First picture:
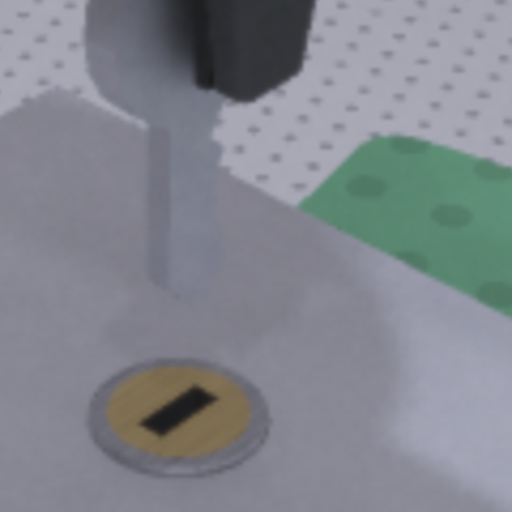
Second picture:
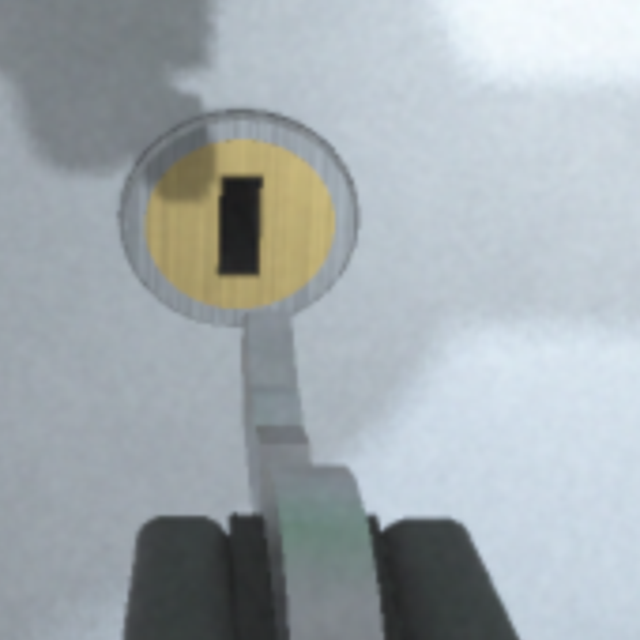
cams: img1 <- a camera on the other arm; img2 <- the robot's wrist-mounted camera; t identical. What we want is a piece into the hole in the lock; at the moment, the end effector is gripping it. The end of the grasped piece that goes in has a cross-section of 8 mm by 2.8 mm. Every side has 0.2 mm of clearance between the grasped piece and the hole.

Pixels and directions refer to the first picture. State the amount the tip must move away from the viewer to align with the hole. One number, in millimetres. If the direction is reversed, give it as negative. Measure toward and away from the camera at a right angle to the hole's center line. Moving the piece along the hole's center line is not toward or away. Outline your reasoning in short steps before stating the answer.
The first picture: tip at (187, 292), hole at (178, 411)
The second picture: tip at (263, 336), hole at (239, 225)
Let g be the gap along the axis, d the offset away from the first picture's camera, and s the offset to the right in the first picture
s ≈ 0.6 mm
In the first picture it looks 11.0 mm out along the axis: 0.78 g + 0.63 d = 11.0
In the second picture it looks 7.1 mm out along the axis: 0.49 g - 0.72 d - 0.5 s = 7.1
Solving: g = 14.5 mm, d = -0.4 mm
Answer: 0.4
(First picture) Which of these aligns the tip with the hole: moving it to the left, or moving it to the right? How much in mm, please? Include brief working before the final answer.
Tip at (187, 292), hole at (178, 411)
Gap along the axis ≈ 14.6 mm
Pushed straight in, it lands at (184, 414)
Its miss has a component of 5.9 px to the right
Scale that way ≈ 10.34 px/mm
Offset = 5.9 / 10.34 = 0.6 mm
Answer: 0.6 mm left
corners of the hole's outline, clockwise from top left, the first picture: (137, 423), (195, 384), (219, 398), (161, 438)
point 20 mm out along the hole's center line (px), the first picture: (181, 241)
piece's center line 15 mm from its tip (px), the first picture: (189, 157)
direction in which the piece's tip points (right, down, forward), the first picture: [0.00, 0.77, 0.64]
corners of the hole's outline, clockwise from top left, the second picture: (219, 174), (263, 174), (259, 275), (217, 275)
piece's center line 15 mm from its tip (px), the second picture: (282, 491)
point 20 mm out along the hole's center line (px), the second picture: (257, 387)
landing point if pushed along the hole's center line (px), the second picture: (249, 224)
